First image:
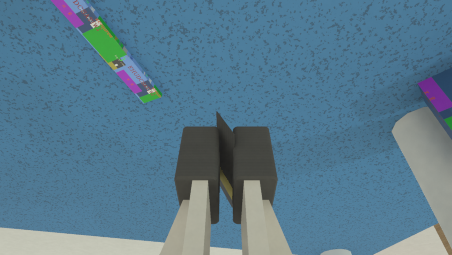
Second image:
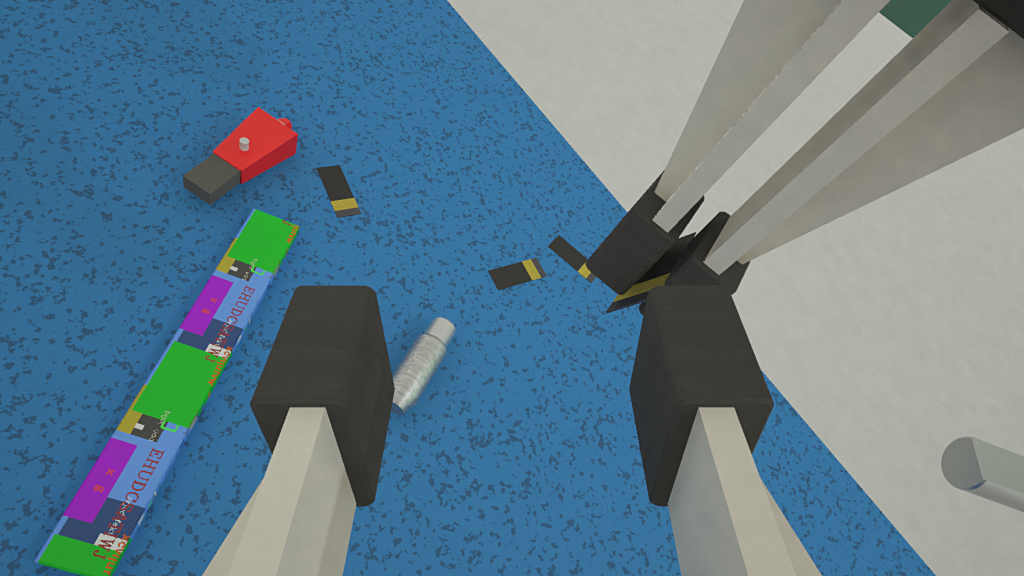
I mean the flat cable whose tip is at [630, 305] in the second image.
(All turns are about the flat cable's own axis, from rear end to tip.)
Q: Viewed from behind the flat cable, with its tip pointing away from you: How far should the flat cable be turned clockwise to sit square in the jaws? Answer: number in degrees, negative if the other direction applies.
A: 24

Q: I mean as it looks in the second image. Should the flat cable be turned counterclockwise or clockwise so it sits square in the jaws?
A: Counterclockwise

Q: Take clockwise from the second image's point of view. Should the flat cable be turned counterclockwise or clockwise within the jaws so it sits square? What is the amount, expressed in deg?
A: 24 degrees counterclockwise

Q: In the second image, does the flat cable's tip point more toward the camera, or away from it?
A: Toward
